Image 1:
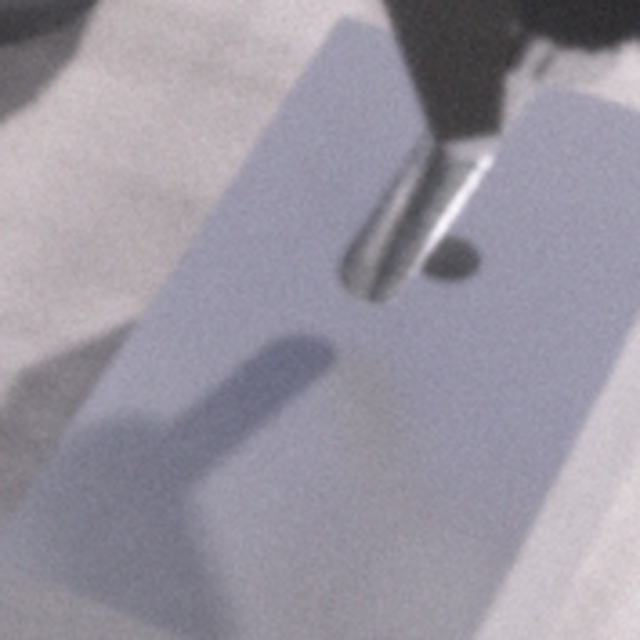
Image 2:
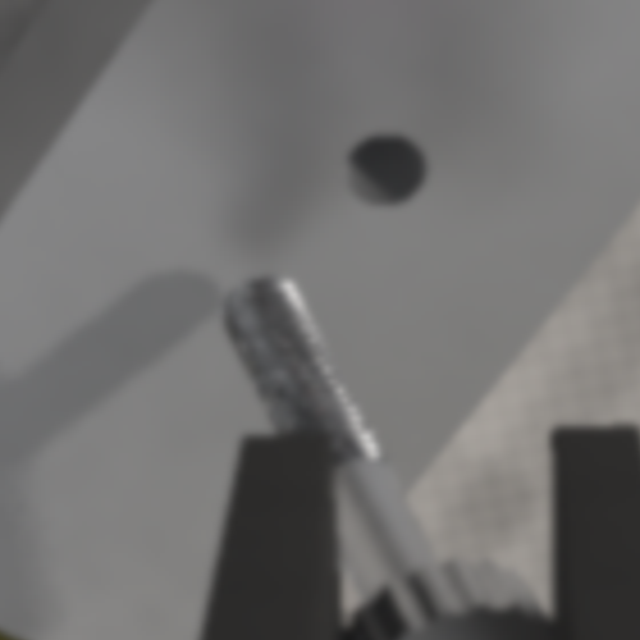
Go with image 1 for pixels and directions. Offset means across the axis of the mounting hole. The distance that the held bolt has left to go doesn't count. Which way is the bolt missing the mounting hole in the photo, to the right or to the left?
It's missing it to the left.
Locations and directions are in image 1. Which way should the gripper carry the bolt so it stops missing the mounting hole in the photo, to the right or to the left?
It should carry it to the right.
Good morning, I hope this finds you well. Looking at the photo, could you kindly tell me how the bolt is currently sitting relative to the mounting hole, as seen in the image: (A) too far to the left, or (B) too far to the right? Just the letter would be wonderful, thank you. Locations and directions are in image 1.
A
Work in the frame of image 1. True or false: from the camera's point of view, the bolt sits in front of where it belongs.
True
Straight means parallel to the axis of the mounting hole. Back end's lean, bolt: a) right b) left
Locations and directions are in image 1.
a
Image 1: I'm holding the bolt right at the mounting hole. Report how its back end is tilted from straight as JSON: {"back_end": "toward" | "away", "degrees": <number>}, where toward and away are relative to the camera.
{"back_end": "toward", "degrees": 2}
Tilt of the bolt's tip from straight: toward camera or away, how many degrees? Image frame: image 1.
Away, 2°
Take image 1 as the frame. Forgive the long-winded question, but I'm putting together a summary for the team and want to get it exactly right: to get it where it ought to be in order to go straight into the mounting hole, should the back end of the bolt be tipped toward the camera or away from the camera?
Away
